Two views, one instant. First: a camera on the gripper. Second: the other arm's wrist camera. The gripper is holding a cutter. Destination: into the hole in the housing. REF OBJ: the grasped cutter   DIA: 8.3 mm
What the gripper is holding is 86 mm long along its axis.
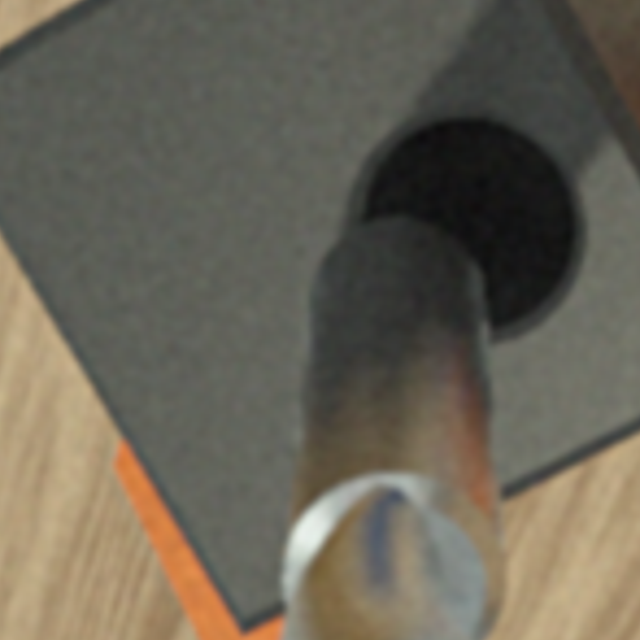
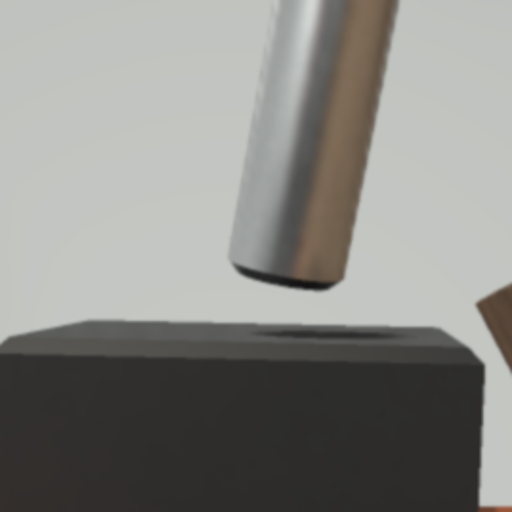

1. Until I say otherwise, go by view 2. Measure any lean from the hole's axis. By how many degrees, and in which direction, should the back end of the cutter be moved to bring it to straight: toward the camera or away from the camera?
8°, away from the camera
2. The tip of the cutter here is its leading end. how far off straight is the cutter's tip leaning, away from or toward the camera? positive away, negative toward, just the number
+8°
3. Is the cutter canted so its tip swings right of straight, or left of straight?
Left
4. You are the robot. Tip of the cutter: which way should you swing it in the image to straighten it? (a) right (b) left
a
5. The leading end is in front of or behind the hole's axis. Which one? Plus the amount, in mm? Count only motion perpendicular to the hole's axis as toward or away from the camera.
0.9 mm in front
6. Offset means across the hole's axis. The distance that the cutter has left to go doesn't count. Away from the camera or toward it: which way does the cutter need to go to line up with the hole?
away
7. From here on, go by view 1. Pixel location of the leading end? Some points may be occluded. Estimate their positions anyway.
(396, 298)
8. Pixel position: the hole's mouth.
(466, 228)
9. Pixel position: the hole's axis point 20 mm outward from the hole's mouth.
(374, 333)
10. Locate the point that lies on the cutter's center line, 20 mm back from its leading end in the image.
(396, 429)
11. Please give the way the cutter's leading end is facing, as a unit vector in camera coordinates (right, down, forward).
[0.03, -0.39, 0.92]
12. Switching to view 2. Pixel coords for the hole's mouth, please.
(333, 334)
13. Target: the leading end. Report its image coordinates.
(283, 279)
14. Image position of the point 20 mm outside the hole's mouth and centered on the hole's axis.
(341, 41)
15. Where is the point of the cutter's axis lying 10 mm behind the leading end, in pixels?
(310, 134)
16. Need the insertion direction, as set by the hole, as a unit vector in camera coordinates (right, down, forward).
[-0.02, 0.99, 0.16]
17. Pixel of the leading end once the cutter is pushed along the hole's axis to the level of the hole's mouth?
(282, 334)
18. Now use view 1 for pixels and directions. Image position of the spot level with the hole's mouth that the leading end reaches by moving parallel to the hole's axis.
(413, 279)
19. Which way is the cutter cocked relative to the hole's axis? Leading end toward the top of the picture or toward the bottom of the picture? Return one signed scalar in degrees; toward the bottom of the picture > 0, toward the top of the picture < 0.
-1
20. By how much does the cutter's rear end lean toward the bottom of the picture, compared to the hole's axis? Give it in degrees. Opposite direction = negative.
1
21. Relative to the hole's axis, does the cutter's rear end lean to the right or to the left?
right
